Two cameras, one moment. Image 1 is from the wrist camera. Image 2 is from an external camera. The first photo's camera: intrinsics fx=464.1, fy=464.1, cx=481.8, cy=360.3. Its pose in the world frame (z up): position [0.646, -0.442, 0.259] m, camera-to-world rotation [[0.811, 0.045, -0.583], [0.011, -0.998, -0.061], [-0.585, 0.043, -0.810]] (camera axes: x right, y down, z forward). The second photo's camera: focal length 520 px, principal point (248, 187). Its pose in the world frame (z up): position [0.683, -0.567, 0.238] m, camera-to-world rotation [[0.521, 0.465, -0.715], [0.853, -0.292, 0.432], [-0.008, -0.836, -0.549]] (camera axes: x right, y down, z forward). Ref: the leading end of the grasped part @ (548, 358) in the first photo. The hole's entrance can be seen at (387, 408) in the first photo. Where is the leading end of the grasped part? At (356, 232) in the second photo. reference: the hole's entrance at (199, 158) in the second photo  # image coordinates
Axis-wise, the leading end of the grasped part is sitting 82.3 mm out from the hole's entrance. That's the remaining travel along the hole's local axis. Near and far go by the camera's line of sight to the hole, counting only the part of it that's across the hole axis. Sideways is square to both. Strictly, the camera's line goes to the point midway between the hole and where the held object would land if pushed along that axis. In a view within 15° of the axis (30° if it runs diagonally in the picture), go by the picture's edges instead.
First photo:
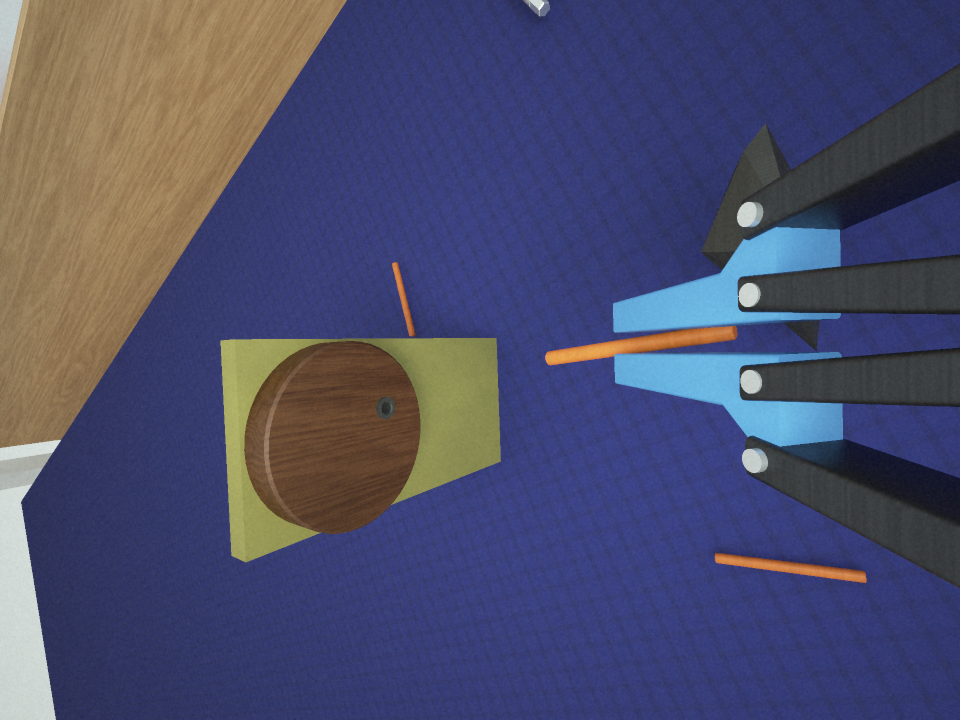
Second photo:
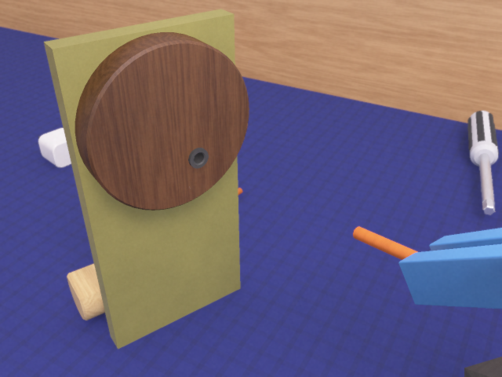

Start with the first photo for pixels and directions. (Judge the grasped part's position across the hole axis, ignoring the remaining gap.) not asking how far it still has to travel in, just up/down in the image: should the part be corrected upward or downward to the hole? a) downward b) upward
a

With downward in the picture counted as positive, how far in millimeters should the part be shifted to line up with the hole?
+21.1 mm

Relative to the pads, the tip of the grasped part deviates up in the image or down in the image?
Down

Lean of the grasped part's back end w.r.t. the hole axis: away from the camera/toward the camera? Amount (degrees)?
Toward, 8 degrees

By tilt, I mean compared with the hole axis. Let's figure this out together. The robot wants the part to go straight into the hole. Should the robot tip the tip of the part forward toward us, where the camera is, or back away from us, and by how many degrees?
Forward toward us, 8 degrees.

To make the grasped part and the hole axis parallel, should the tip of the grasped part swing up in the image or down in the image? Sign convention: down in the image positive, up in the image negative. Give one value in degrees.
-6

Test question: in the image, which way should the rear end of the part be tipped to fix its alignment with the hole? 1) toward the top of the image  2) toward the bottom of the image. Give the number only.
2

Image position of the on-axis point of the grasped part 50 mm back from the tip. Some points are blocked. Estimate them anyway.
(697, 336)

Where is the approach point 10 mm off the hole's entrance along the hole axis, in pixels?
(402, 409)

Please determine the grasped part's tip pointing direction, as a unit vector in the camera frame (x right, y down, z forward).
[-0.72, 0.12, 0.69]

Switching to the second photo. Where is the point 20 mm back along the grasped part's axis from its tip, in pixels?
(401, 252)

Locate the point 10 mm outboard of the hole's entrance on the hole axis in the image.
(210, 167)

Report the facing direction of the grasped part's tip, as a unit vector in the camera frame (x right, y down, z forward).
[-0.65, -0.29, 0.70]

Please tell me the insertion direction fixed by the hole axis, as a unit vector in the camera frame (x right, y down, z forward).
[-0.57, -0.45, 0.69]

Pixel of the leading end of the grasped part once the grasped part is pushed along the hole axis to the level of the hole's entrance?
(236, 147)

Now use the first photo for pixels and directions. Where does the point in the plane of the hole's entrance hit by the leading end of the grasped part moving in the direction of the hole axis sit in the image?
(386, 361)

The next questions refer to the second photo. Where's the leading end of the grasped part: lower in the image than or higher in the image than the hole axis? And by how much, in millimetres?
Higher, 15.3 mm
